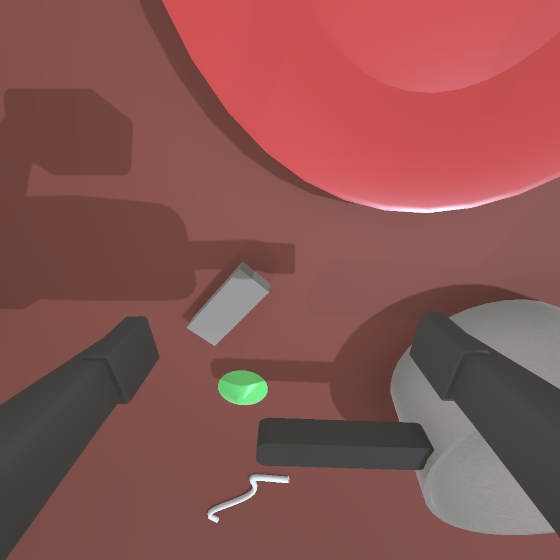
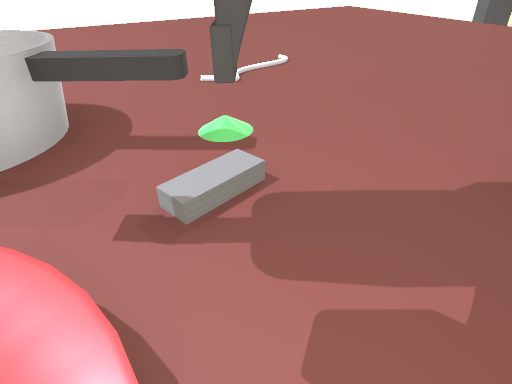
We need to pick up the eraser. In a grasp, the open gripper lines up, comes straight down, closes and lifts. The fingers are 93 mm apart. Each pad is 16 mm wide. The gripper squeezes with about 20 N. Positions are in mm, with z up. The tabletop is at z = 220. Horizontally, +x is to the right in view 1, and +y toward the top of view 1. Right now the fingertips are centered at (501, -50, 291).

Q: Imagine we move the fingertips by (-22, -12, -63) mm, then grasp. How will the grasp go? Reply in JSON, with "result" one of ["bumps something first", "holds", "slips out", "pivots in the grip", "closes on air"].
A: {"result": "holds"}

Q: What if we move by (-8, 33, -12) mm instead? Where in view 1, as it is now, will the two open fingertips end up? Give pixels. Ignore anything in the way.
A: (127, 240) and (396, 235)

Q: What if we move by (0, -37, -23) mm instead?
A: (194, 364) and (371, 362)

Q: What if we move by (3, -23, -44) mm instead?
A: (207, 320) and (368, 317)
